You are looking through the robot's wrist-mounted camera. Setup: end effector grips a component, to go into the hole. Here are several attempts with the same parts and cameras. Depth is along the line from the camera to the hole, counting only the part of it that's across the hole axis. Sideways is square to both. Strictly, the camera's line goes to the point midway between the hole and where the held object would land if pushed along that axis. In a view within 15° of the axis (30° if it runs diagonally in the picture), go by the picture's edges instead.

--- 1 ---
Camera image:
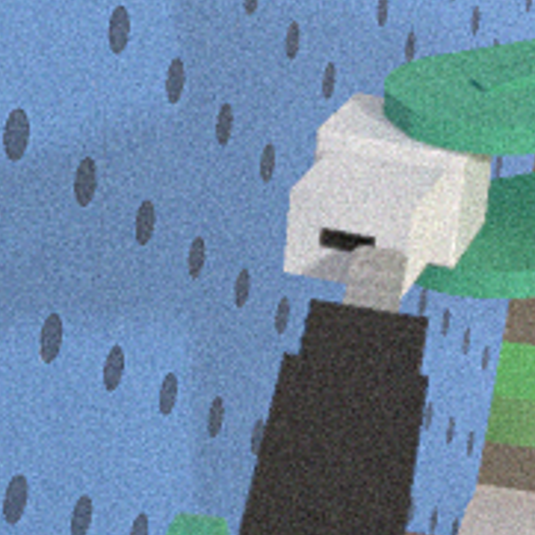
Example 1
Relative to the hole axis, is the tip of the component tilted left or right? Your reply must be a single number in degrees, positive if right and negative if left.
-9
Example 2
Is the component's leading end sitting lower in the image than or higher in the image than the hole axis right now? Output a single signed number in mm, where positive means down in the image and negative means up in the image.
0
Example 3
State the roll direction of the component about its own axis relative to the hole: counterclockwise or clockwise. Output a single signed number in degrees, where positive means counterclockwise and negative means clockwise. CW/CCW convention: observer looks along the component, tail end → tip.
-4
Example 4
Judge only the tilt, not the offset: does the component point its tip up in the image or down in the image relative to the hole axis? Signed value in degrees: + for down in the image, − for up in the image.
-14
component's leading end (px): (381,252)
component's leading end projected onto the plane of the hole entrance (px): (383,250)
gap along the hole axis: 1 mm

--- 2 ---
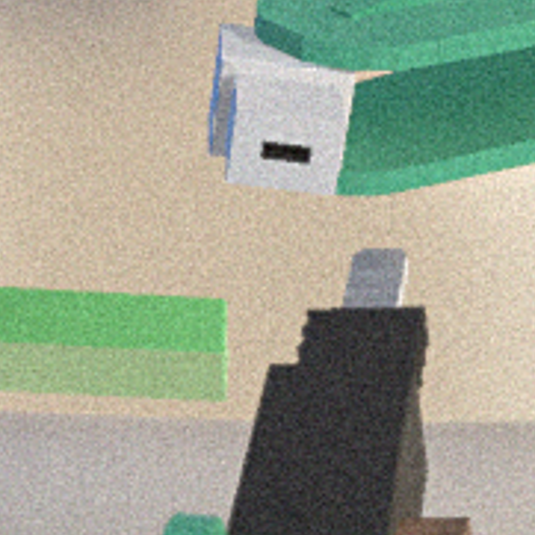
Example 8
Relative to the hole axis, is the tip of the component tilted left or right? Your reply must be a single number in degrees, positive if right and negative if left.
12
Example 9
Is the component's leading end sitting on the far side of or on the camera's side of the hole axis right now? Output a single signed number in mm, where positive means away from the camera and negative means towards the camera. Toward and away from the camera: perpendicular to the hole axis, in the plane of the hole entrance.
0
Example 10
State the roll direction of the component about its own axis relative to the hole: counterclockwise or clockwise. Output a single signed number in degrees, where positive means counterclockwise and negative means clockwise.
15
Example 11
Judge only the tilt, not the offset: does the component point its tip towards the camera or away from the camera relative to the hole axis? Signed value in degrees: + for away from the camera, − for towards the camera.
-10
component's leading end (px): (382,253)
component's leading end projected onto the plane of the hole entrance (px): (357,138)
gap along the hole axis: 29 mm

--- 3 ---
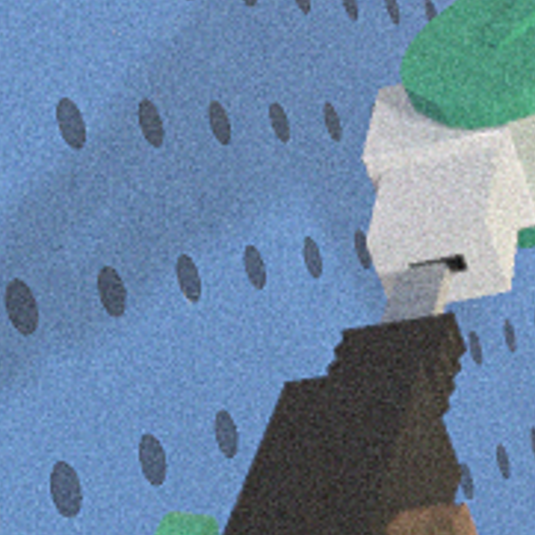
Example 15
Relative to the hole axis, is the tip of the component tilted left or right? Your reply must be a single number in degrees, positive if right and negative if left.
5
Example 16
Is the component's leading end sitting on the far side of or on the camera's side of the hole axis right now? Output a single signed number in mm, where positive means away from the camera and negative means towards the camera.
-2
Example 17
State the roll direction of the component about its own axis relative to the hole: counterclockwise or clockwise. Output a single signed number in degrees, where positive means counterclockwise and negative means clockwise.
0
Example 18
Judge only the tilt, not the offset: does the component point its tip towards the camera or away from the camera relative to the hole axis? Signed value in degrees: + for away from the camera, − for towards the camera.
2
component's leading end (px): (427,270)
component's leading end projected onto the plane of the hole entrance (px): (431,248)
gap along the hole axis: 3 mm

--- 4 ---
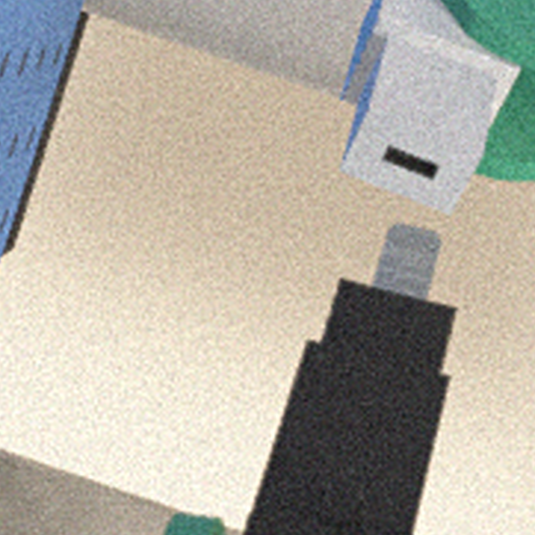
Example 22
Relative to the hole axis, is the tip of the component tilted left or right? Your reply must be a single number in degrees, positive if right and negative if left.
2
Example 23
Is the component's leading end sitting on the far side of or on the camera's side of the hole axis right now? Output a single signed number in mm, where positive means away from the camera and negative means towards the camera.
-1
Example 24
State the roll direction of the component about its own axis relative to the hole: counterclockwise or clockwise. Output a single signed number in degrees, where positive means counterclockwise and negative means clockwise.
11
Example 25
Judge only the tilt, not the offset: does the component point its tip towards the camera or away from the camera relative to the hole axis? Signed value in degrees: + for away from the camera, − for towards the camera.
2
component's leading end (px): (416,231)
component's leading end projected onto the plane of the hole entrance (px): (433,154)
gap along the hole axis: 10 mm

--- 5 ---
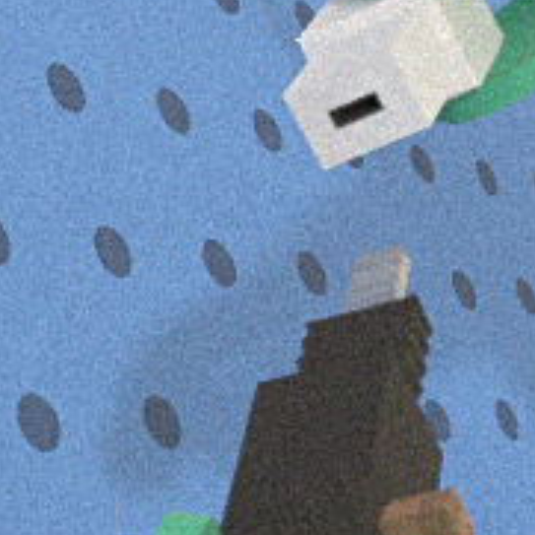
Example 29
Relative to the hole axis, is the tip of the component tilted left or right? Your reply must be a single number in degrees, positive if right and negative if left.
-10
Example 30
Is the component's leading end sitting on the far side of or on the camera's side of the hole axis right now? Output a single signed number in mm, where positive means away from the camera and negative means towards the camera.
6
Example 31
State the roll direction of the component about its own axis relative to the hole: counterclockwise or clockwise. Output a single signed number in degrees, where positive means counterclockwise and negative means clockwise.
-8
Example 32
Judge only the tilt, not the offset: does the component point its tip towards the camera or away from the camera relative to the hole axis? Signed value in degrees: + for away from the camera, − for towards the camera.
-4
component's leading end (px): (383,253)
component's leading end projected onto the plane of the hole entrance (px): (405,213)
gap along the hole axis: 8 mm

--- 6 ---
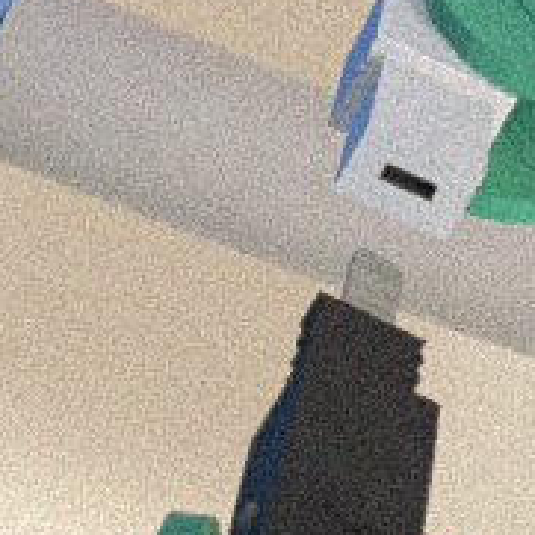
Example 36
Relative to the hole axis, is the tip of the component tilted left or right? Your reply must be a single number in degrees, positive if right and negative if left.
0
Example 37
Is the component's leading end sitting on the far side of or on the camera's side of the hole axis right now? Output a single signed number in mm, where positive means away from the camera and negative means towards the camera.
5
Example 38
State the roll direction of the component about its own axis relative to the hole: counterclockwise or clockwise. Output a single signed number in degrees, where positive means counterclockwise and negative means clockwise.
-2
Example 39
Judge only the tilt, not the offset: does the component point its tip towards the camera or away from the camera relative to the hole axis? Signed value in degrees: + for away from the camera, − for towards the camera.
1
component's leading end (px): (377,260)
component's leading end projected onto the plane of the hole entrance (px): (384,229)
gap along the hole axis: 5 mm

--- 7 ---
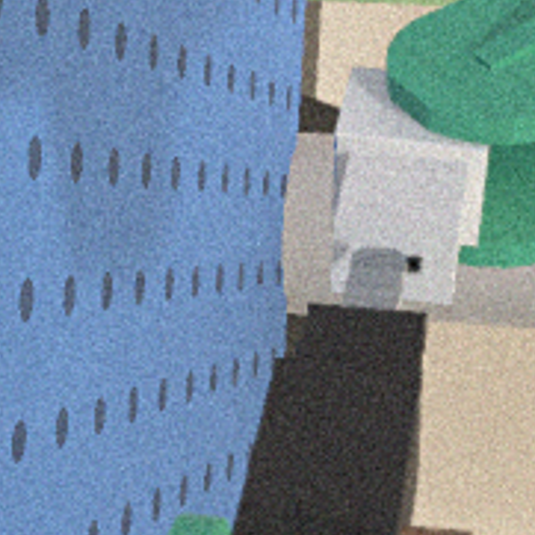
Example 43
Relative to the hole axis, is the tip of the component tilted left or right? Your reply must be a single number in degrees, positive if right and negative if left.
0
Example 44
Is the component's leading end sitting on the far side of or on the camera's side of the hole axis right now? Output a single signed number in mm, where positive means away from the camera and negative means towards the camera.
-4
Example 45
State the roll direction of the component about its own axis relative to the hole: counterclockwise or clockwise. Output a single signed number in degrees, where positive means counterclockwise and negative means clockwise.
2
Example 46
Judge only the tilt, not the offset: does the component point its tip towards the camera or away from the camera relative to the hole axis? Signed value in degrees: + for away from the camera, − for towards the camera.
0
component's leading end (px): (381,252)
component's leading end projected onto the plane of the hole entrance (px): (387,224)
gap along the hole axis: 4 mm
